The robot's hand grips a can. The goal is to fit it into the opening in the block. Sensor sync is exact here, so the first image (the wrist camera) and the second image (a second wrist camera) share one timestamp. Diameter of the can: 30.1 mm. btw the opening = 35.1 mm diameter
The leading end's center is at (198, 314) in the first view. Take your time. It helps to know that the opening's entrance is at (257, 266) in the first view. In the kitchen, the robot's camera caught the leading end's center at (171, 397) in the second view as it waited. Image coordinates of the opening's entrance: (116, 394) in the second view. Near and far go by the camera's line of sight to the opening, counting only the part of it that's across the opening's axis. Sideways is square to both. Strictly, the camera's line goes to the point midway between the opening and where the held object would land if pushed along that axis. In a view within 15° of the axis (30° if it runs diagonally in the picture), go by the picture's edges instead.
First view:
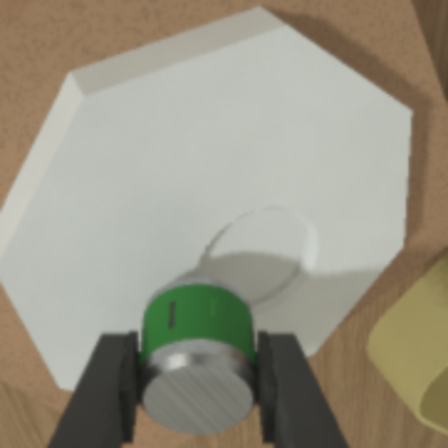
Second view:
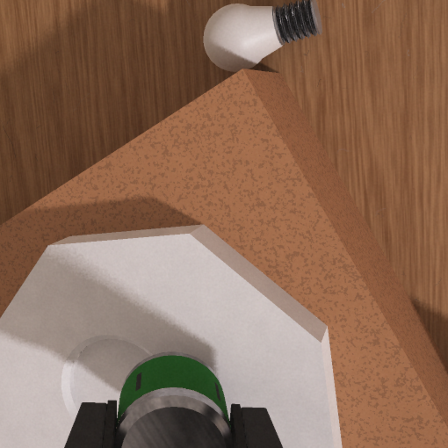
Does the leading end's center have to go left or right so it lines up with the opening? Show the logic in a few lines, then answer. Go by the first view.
Leading end at (198, 314), opening at (257, 266)
Gap along the axis ≈ 6.6 mm
Pushed straight in, it lands at (189, 299)
Its miss has a component of 75.6 px left
Scale that way ≈ 3.51 px/mm
Offset = 75.6 / 3.51 = 21.5 mm
Final answer: right

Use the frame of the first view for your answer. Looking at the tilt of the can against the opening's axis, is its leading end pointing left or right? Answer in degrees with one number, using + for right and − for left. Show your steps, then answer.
Leading end at (198, 314)
30 mm back along its center line: (198, 399)
If it were straight, that would be at (241, 392)
The difference has a component of 39.6 px left
At about 4.1 px/mm, that's 39.6 / 4.1 = 9.7 mm
Its tail end leans asin(9.7 / 30) = 19° that way, so its leading end points right
Final answer: 19
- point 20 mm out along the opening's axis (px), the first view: (289, 310)
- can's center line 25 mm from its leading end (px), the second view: (173, 443)
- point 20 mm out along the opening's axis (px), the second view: (86, 424)
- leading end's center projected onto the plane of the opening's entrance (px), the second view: (179, 388)

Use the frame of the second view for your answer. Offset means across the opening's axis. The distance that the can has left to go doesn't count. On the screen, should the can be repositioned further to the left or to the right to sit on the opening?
It should be repositioned further to the left.

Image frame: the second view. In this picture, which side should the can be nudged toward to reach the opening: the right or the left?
It should be nudged toward the left.
